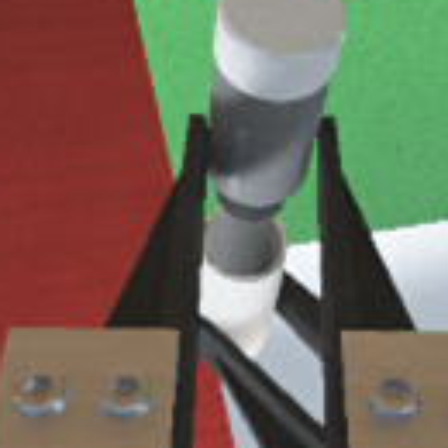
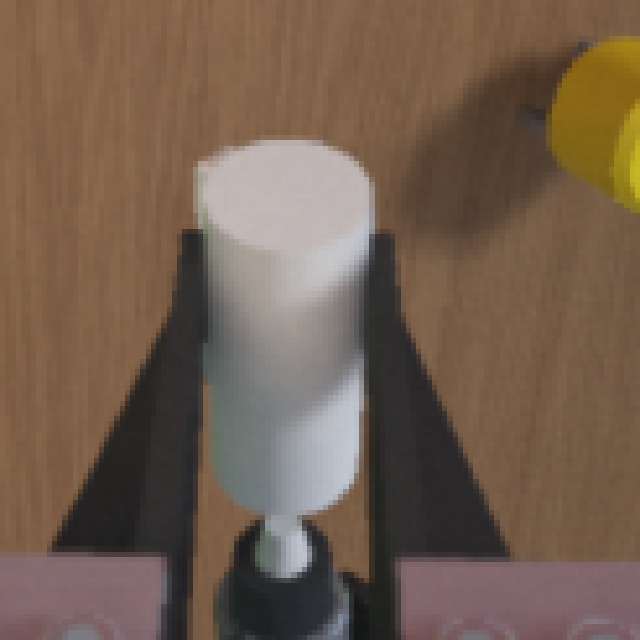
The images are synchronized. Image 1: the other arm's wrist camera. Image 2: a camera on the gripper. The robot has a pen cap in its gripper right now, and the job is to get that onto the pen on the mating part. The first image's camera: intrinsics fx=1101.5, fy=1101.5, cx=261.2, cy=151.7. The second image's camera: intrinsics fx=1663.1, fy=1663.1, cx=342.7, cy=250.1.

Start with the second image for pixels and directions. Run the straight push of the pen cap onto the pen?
Yes. It's lined up and straight, so slide it straight on.
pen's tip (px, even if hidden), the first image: (248, 207)
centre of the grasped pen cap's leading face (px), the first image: (244, 241)
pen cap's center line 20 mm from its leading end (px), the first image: (235, 292)
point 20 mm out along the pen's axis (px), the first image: (238, 265)
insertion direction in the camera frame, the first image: [0.09, -0.53, -0.84]
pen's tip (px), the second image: (283, 523)
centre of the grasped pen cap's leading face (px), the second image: (284, 460)
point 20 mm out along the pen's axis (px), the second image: (285, 395)
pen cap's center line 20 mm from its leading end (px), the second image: (286, 320)
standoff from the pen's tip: 1.07 cm
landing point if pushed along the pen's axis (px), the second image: (283, 526)
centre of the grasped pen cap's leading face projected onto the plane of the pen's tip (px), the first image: (249, 209)
